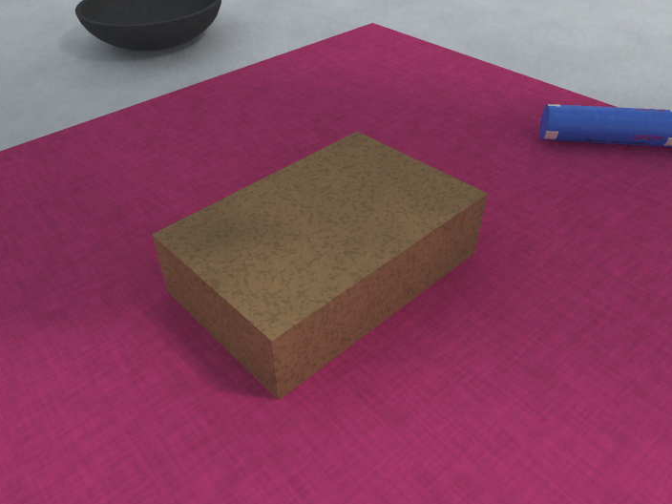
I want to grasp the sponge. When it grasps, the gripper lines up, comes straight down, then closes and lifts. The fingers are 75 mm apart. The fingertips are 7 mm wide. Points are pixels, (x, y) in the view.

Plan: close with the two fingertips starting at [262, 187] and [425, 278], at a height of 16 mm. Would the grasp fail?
No.
